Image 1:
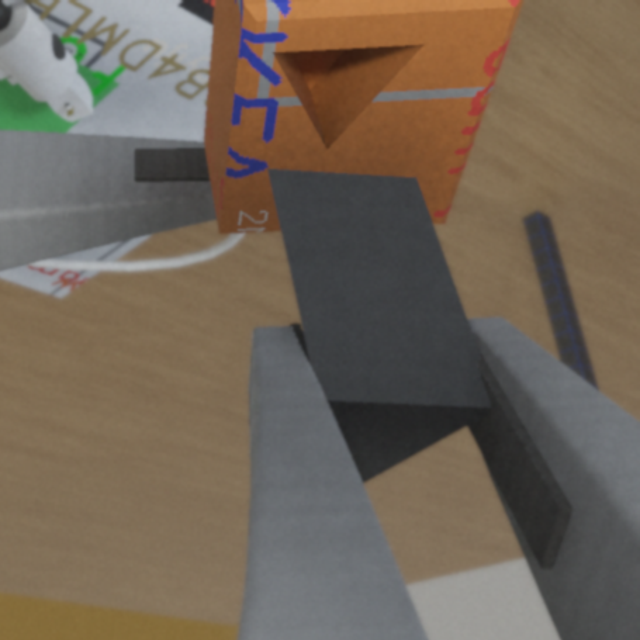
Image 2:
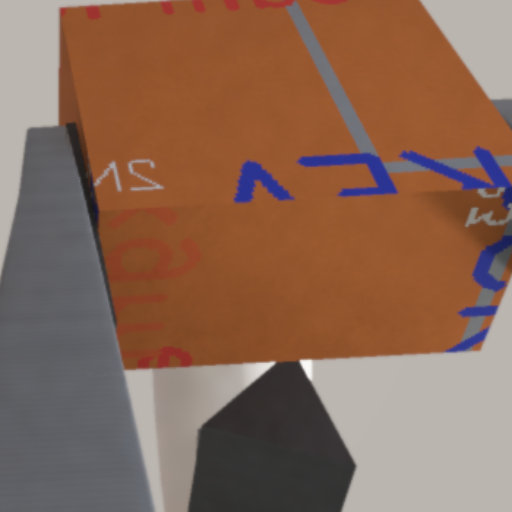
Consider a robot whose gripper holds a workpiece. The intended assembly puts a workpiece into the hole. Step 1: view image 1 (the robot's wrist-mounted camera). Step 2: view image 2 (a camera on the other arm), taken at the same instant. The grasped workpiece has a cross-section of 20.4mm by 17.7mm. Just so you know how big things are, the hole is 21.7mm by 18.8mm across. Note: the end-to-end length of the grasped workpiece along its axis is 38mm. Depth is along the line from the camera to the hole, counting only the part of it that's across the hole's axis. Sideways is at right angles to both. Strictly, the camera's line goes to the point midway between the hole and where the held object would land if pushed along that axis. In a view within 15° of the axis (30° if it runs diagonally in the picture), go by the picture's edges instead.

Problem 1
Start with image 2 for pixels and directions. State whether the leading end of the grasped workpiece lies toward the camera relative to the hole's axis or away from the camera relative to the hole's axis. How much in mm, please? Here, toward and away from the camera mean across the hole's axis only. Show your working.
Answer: Image 2: tip at [282, 411], hole at [323, 271]
Image 1: tip at [328, 205], hole at [340, 84]
Let g be the gap along the axis, d the offset away from image 2's camera, and s the offset to the right in image 2
s ≈ -0.8 mm
In image 2 it looks 20.2 mm out along the axis: 0.72 g - 0.7 d = 20.2
In image 1 it looks -6.2 mm across the axis (right is positive): 1.0 d - 0.05 s = -6.2
Solving: g = 22.0 mm, d = -6.2 mm
So: Toward, 6.2 mm

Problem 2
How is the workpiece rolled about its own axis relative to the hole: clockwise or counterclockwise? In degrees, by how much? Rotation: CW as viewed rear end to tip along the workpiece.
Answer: Clockwise, 8°
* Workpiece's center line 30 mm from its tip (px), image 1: [375, 379]
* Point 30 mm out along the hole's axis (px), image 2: [288, 412]
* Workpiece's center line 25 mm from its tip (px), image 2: [259, 509]
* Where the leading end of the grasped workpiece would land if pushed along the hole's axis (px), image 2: [308, 304]
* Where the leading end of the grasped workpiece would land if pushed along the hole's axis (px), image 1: [301, 105]
